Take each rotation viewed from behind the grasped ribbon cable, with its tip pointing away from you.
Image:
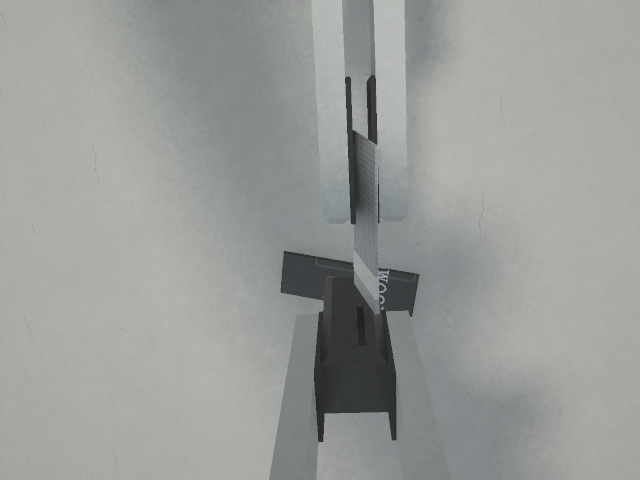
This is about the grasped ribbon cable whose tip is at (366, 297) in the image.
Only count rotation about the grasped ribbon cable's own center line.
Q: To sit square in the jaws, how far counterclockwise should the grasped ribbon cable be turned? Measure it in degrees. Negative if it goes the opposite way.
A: -16

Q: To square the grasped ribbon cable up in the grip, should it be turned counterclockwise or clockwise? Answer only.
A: clockwise
